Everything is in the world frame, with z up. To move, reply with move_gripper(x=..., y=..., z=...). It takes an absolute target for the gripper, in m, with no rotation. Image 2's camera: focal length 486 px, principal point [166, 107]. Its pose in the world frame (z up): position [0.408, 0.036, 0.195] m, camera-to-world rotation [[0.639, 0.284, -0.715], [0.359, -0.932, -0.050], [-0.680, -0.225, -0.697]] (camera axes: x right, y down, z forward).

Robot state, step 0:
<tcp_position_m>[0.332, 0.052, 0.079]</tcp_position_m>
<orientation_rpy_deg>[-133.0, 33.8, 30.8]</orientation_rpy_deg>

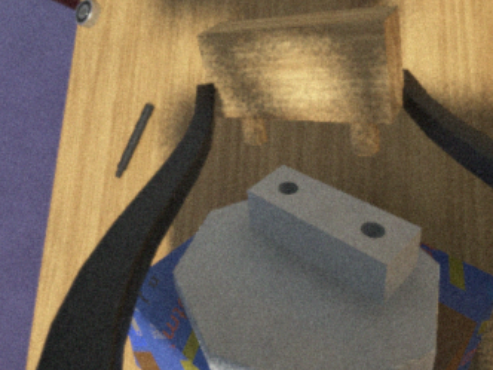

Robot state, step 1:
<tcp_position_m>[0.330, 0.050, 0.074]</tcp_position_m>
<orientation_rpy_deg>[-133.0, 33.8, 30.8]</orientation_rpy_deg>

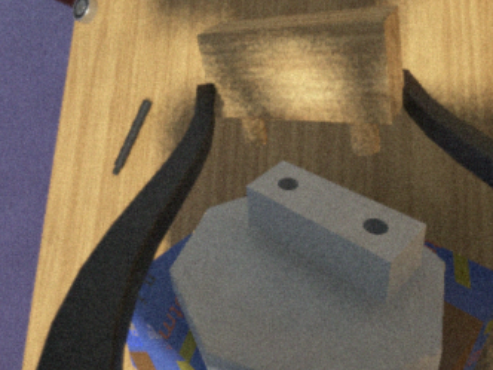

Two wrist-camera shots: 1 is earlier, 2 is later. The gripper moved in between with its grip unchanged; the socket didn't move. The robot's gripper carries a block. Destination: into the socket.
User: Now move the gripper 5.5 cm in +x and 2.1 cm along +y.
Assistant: move_gripper(x=0.385, y=0.071, z=0.074)

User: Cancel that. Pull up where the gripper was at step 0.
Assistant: [0.332, 0.052, 0.079]

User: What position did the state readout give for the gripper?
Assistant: [0.330, 0.050, 0.074]
